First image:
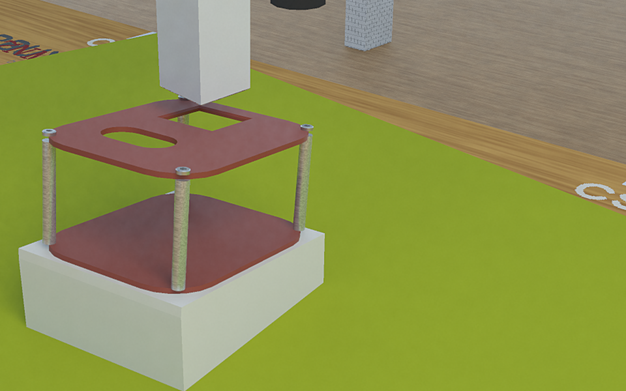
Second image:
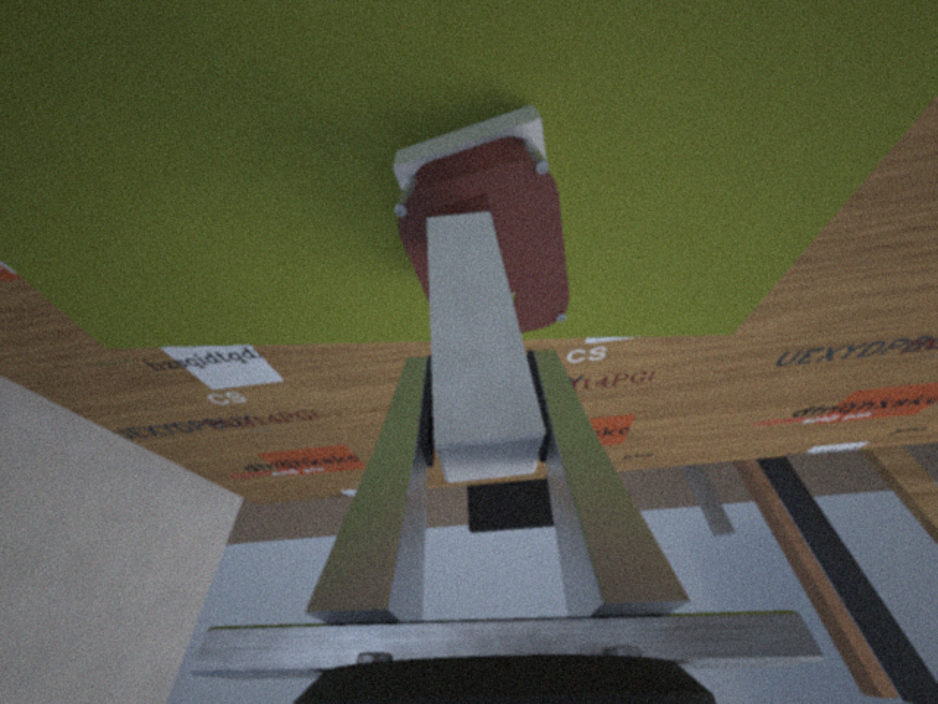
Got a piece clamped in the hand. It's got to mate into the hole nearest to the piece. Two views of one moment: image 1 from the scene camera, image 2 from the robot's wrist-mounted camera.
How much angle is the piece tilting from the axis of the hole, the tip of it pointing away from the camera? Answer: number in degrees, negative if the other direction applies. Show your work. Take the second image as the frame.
Tip at (460, 241)
50 mm back along its center line: (472, 325)
If it were straight, that would be at (458, 309)
The difference has a component of 17.7 px further from the camera
At about 2.42 px/mm, that's 17.7 / 2.42 = 7.3 mm
Its rear end leans asin(7.3 / 50) = 8° that way, so its tip points nearer to the camera
Final answer: -8
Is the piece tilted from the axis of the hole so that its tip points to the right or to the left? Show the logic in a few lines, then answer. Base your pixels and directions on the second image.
Tip at (460, 241)
50 mm back along its center line: (472, 325)
If it were straight, that would be at (458, 309)
The difference has a component of 13.8 px to the right
At about 3.01 px/mm, that's 13.8 / 3.01 = 4.6 mm
Its rear end leans asin(4.6 / 50) = 5° that way, so its tip points to the left
Final answer: Left
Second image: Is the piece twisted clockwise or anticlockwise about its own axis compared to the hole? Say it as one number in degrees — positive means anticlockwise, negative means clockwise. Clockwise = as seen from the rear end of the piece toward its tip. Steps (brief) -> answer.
Across its tip, its midline runs from (433, 243) to (488, 238)
Matched to the hole, that would run from (434, 249) to (487, 233)
So it's rolled about 13° clockwise
Final answer: -13
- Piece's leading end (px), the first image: (205, 88)
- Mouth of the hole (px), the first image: (205, 117)
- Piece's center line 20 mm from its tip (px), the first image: (203, 41)
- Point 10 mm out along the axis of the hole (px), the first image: (206, 93)
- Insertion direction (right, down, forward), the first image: [-0.08, 0.94, 0.33]
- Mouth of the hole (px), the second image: (464, 230)
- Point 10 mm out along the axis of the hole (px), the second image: (463, 240)
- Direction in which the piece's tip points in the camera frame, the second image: [-0.09, -0.78, 0.62]
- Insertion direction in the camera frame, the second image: [-0.01, -0.68, 0.73]
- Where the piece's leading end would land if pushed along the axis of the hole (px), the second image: (460, 229)
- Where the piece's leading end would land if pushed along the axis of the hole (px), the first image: (203, 116)
